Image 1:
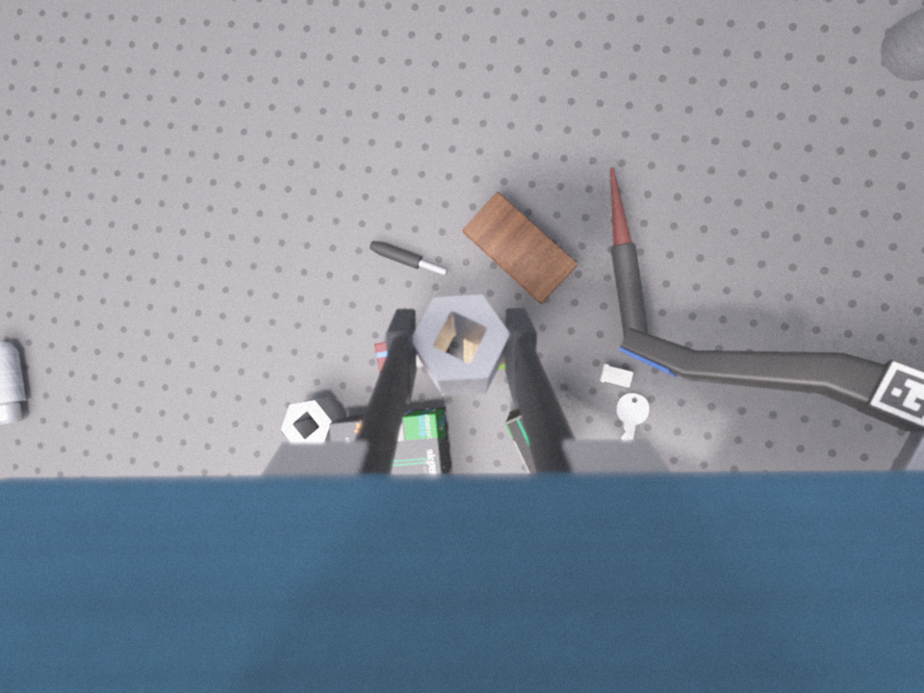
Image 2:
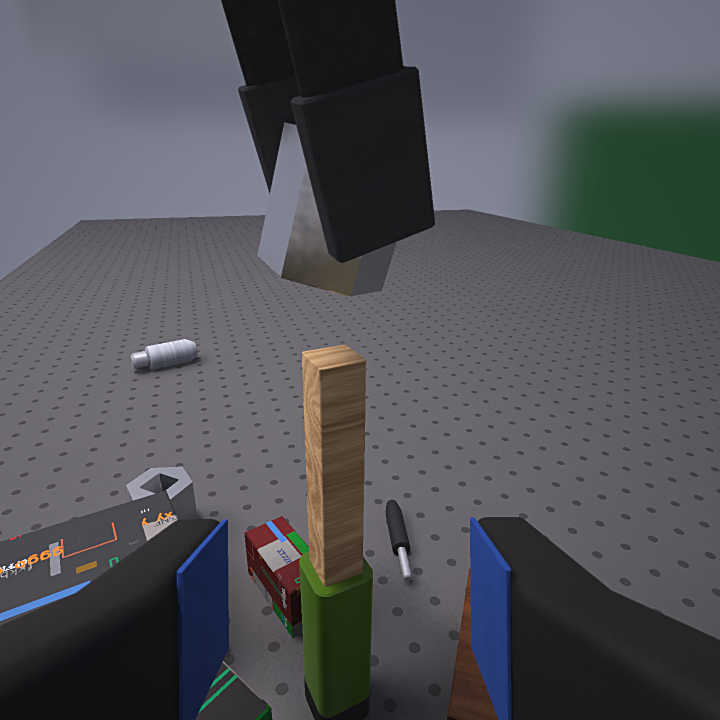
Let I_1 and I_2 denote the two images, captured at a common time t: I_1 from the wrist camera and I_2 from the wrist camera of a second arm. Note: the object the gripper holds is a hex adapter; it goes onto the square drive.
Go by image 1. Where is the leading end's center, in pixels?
(462, 358)
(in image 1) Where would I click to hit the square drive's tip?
(479, 353)
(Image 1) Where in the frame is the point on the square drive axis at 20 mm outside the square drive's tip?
(474, 354)
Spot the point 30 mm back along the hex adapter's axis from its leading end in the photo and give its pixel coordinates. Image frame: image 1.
(460, 337)
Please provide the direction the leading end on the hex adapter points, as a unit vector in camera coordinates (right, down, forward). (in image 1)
[0.02, 0.24, 0.97]
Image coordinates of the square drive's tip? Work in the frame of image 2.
(333, 356)
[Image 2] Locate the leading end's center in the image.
(320, 274)
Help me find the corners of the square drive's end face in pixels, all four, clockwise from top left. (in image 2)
(300, 352), (345, 344), (367, 361), (319, 370)
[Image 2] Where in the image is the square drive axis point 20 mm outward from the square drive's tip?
(332, 278)
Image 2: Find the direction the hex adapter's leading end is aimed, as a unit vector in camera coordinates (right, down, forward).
[-0.27, 0.89, 0.36]
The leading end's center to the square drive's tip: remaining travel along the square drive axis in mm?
20.0 mm
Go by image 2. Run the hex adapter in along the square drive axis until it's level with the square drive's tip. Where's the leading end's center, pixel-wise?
(321, 351)
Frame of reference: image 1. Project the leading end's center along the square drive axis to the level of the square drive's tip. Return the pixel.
(468, 356)
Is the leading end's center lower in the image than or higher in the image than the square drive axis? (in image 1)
Lower
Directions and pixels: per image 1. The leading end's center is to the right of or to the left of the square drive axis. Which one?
Left
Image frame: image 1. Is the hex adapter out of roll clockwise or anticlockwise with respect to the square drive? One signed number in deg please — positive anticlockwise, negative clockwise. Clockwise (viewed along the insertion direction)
-27
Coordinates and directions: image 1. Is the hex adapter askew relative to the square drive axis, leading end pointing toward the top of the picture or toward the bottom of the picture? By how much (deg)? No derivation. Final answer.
Down, 14°
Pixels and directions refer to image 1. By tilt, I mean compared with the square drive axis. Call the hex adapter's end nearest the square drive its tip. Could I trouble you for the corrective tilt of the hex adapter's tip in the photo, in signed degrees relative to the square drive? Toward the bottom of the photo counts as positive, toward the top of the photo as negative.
-14°
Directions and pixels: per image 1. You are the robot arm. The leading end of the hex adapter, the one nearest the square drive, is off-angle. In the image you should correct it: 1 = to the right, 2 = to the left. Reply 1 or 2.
1
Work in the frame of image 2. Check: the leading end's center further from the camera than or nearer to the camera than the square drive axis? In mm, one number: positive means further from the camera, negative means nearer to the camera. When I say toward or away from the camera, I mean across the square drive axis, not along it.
3.7
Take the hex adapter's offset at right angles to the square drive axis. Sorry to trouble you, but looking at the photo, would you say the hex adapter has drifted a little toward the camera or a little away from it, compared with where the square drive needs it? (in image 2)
away
